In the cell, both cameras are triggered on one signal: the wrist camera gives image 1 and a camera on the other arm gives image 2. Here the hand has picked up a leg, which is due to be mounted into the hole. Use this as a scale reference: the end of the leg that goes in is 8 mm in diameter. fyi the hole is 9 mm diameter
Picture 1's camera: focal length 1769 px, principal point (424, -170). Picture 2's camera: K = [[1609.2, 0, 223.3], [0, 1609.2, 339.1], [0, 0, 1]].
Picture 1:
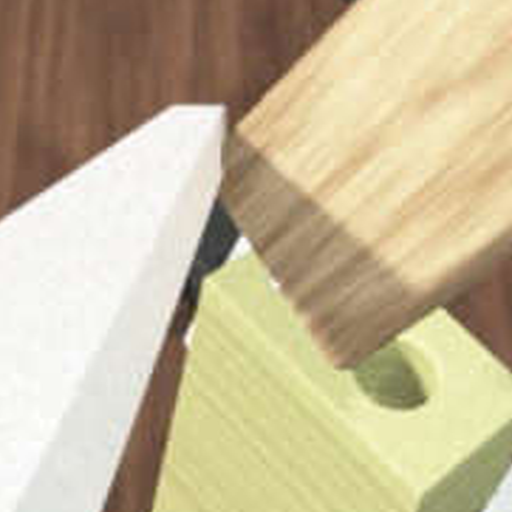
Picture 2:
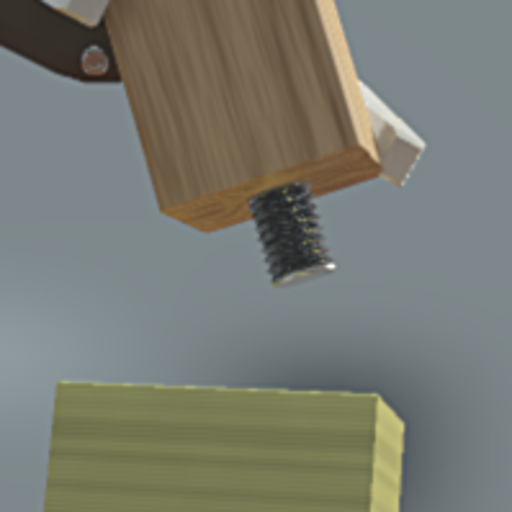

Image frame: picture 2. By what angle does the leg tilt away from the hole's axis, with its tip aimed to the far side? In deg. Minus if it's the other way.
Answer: 4
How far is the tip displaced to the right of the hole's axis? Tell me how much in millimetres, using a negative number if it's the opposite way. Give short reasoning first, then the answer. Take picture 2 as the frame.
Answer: Tip at (303, 279), hole at (190, 400)
Gap along the axis ≈ 16.4 mm
Pushed straight in, it lands at (293, 419)
Its miss has a component of 103.7 px right
Scale that way ≈ 9.01 px/mm
Offset = 103.7 / 9.01 = 11.5 mm
Answer: 11.5
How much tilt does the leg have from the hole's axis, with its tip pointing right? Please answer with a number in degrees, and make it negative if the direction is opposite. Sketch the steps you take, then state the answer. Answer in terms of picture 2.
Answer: Tip at (303, 279)
30 mm back along its center line: (231, 36)
If it were straight, that would be at (321, 33)
The difference has a component of 90.0 px left
At about 8.47 px/mm, that's 90.0 / 8.47 = 10.6 mm
Its tail end leans asin(10.6 / 30) = 21° that way, so its tip points right
Answer: 21
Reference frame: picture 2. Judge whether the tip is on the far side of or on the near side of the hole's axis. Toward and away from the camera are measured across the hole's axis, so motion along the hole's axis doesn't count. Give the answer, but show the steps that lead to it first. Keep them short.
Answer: Picture 2: tip at (303, 279), hole at (190, 400)
Picture 1: tip at (295, 268), hole at (398, 370)
Let g be the gap along the axis, d the offset away from picture 2's camera, and s the offset to the right in picture 2
s ≈ 11.5 mm
In picture 2 it looks 15.1 mm out along the axis: 0.99 g - 0.14 d = 15.1
In picture 1 it looks 5.8 mm out along the axis: 0.6 g - 0.77 d + 0.2 s = 5.8
Solving: g = 16.4 mm, d = 8.2 mm
Answer: Far side
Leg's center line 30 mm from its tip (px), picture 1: (456, 121)
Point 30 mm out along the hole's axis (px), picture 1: (460, 189)
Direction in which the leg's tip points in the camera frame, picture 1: [-0.53, 0.60, 0.60]
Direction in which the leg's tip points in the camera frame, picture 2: [0.28, 0.95, -0.11]
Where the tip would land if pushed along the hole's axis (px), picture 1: (268, 365)
